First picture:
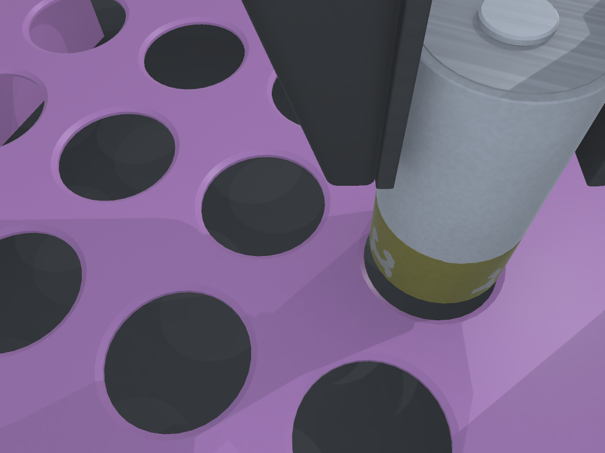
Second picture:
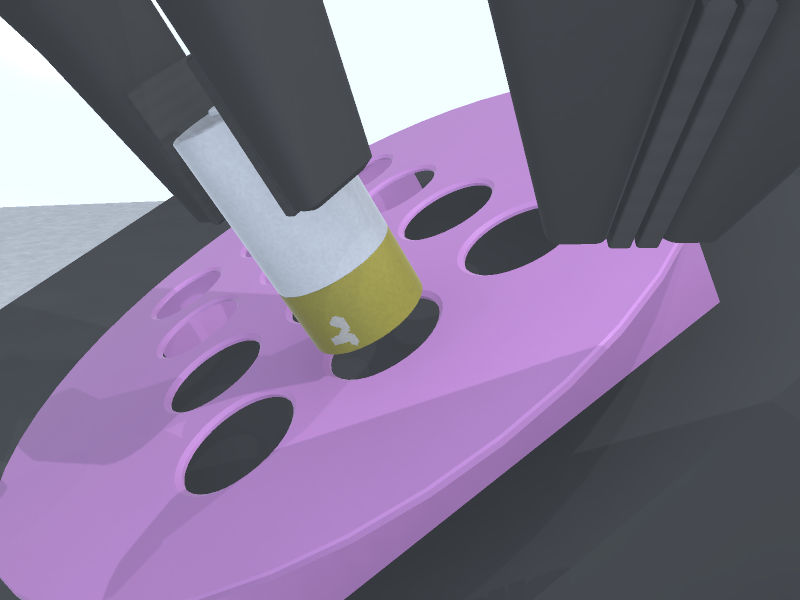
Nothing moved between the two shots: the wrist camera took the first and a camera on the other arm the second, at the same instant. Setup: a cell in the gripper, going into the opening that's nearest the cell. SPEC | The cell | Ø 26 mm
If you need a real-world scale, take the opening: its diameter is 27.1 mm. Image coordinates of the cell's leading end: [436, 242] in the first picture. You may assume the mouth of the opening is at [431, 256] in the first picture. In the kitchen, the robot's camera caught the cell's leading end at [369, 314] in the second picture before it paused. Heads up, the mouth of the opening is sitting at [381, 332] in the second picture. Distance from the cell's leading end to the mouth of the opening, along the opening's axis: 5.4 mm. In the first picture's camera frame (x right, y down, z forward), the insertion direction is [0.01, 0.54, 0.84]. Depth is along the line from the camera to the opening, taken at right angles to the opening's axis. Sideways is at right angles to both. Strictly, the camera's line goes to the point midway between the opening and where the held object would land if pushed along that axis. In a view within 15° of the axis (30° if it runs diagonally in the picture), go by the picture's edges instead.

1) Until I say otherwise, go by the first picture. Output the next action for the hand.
It's lined up and straight, so guide it straight in.
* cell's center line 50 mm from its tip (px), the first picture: [515, 22]
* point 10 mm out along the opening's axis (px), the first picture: [441, 229]
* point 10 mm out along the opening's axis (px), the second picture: [358, 297]
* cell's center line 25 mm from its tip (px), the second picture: [306, 217]
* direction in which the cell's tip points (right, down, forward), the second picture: [0.47, 0.77, 0.43]
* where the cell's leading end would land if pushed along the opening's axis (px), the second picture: [381, 332]
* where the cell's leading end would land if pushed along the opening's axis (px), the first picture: [431, 256]
